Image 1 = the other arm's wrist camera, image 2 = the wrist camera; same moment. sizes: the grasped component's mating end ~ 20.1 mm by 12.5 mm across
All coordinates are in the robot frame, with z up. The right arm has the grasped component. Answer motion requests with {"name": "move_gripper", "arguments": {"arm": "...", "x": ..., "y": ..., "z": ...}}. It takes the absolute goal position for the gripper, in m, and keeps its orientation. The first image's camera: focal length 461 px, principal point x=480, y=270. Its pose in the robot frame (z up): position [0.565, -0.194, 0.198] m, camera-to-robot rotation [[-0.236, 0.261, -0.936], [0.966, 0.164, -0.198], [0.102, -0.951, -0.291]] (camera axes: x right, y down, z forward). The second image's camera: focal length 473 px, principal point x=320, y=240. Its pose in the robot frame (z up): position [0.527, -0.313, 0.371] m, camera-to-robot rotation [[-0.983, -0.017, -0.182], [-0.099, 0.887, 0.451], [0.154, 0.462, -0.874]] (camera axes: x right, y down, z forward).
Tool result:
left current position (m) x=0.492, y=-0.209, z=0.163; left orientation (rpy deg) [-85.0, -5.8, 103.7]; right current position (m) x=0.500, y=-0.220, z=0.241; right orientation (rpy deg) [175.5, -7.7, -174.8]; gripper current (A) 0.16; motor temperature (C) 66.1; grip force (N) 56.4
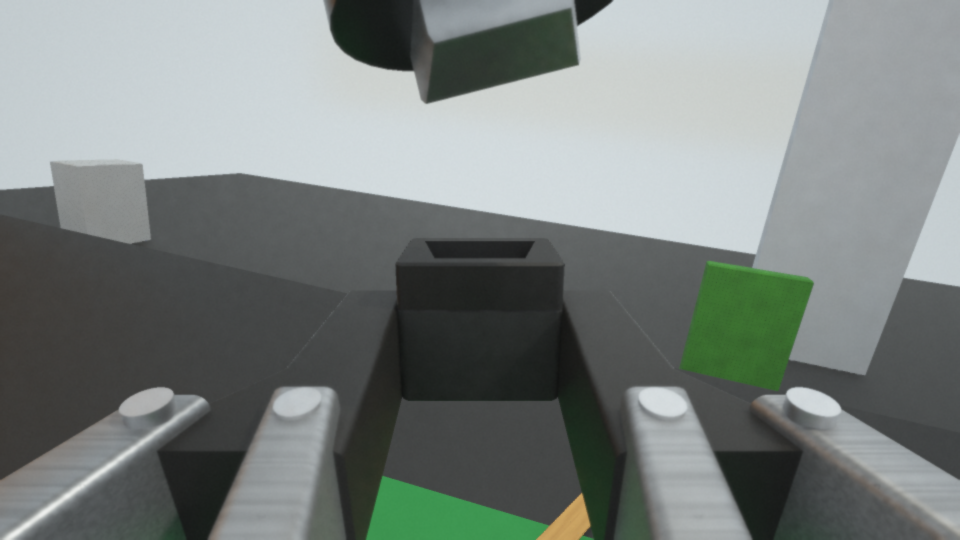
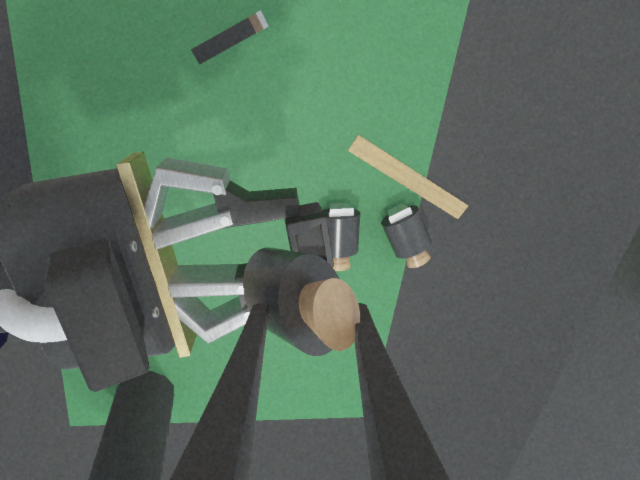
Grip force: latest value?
56.4 N
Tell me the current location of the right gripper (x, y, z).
x=0.500, y=-0.220, z=0.241
